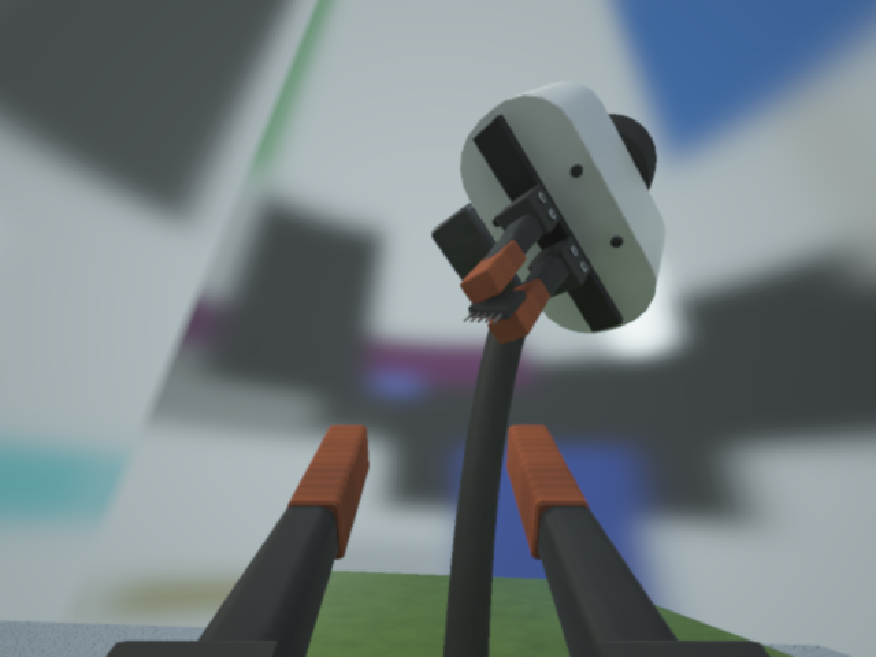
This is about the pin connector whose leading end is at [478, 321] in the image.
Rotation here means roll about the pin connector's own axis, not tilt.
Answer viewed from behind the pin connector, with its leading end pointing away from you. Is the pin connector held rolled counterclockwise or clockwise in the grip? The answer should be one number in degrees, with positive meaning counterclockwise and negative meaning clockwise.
23
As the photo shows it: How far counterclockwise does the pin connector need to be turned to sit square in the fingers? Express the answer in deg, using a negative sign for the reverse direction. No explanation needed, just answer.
23
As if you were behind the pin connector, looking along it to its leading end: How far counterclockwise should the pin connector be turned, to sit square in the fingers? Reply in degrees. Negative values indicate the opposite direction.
-23
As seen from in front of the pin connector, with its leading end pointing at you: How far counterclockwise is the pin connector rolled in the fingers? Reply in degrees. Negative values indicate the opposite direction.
-23
